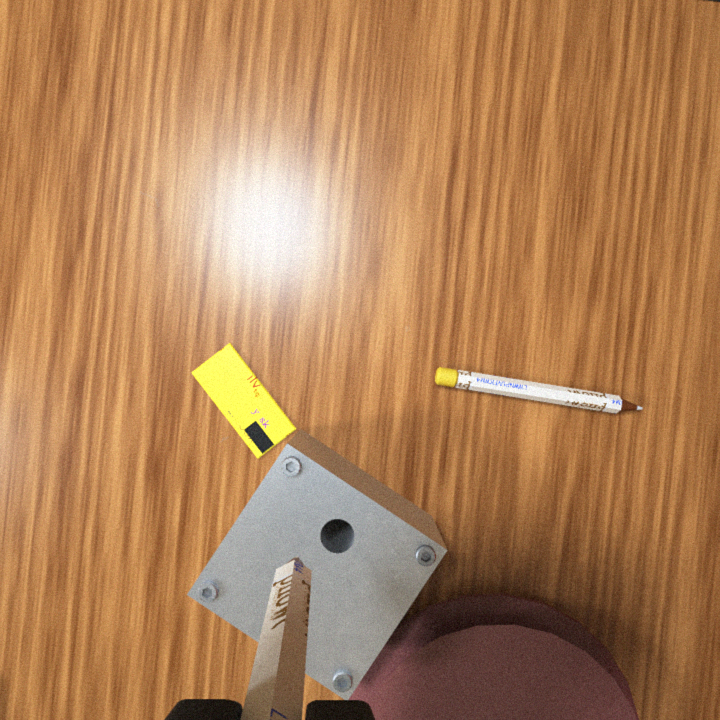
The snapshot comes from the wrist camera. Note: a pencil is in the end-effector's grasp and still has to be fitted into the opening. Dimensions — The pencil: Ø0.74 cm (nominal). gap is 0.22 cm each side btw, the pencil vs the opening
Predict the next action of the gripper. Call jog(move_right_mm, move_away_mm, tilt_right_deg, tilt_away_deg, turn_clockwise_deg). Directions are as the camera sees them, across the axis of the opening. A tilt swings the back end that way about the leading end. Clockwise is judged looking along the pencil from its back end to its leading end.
jog(9.0, 19.2, -4, 1, 0)

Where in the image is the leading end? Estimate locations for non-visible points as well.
(296, 558)

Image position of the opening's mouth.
(337, 536)

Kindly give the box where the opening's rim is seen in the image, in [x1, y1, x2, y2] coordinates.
[320, 518, 354, 553]

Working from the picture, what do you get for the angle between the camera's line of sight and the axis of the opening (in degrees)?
19.0°

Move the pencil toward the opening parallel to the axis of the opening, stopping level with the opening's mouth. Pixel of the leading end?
(323, 476)

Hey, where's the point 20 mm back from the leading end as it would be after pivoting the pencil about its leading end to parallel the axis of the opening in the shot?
(281, 605)

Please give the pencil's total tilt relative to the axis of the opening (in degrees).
3.9°
